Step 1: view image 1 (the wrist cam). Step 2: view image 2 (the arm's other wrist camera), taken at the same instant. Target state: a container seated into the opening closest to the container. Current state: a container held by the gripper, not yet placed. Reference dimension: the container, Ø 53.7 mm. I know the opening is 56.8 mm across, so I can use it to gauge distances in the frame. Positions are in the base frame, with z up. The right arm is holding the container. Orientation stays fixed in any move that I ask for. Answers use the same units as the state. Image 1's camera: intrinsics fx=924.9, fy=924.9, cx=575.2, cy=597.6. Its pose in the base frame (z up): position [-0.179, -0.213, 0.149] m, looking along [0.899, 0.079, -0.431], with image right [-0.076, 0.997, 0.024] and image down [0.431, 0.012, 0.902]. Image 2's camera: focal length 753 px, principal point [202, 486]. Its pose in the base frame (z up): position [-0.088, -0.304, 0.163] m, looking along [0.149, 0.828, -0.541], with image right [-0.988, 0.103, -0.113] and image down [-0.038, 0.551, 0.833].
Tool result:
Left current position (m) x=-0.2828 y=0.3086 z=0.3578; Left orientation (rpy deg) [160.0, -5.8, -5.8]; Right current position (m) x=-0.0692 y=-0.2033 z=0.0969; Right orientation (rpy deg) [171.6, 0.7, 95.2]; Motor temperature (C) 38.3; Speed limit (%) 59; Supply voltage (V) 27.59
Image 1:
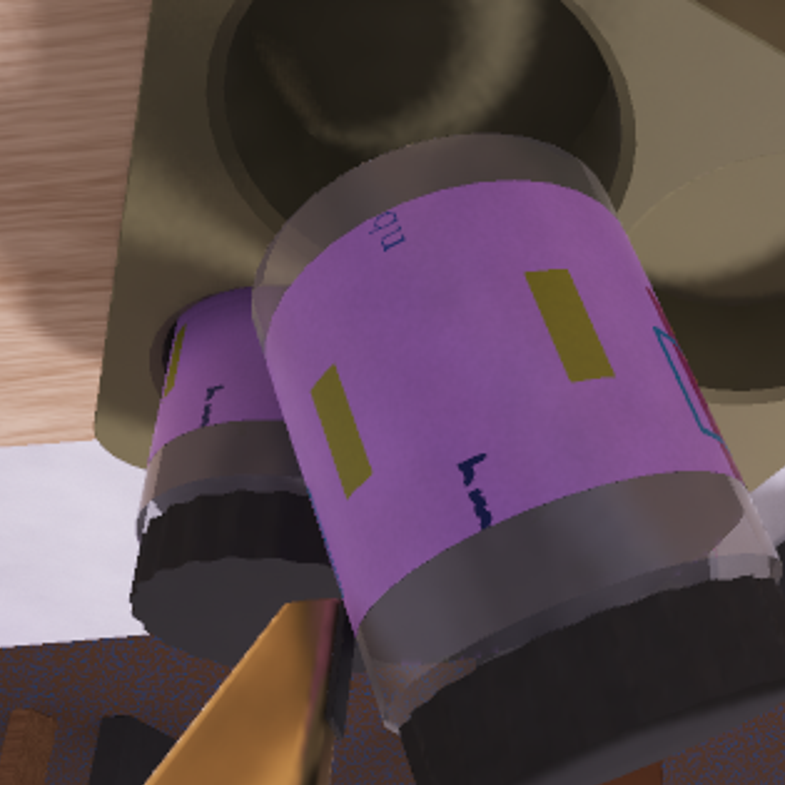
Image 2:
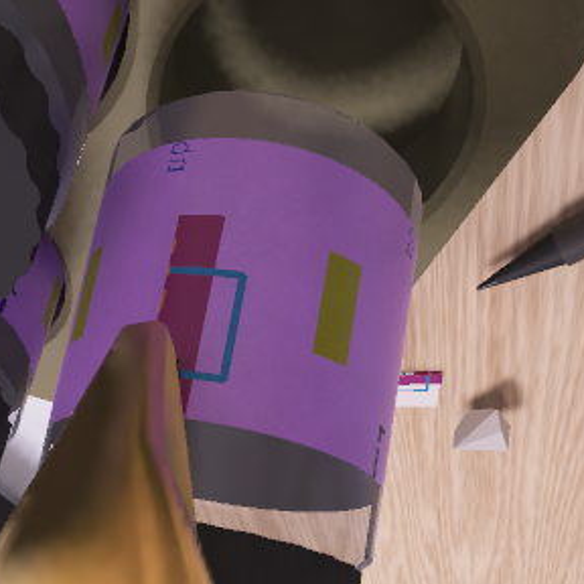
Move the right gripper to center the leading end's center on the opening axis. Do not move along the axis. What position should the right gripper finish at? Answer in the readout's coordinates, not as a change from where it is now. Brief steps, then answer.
Now at x=-0.0692 y=-0.2033 z=0.0969
Move by x=-0.0072 y=-0.0015 z=0.0000
x: -0.0692 - 0.0072 = -0.0764
y: -0.2033 - 0.0015 = -0.2048
z: 0.0969 + 0.0000 = 0.0969
Answer: x=-0.0764 y=-0.2048 z=0.0969
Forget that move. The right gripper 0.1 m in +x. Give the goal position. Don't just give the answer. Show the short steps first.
Now at x=-0.0692 y=-0.2033 z=0.0969
Move by x=0.1000 y=0.0000 z=0.0000
x: -0.0692 + 0.1000 = 0.0308
y: -0.2033 + 0.0000 = -0.2033
z: 0.0969 + 0.0000 = 0.0969
Answer: x=0.0308 y=-0.2033 z=0.0969
